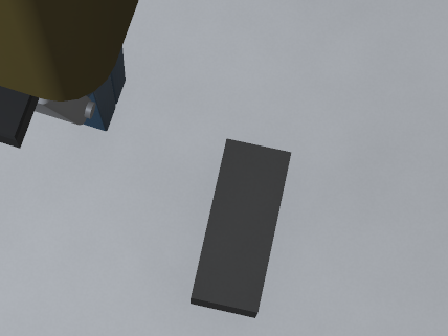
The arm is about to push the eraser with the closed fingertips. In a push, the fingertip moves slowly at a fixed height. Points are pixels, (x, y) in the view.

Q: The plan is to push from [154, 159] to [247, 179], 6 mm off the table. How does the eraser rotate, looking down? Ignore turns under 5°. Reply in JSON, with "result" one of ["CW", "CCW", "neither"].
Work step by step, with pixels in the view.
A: In the view, it goes mostly right.
The center of mass is at [240, 228].
The push's line passes above the center of mass.
Pushing right, above the center of mass, turns it clockwise.
Answer: {"result": "CW"}
